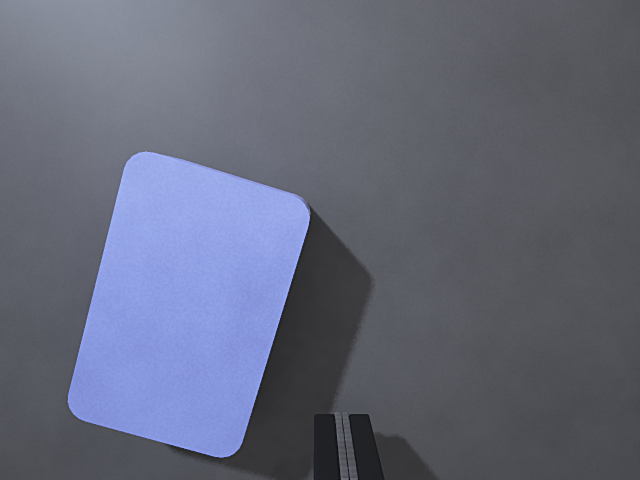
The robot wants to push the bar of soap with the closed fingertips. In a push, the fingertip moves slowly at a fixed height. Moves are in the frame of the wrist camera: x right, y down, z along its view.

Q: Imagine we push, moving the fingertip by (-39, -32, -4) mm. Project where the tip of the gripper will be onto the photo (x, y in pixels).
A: (227, 352)

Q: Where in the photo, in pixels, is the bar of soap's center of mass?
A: (197, 300)

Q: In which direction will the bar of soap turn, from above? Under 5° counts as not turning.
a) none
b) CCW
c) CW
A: c
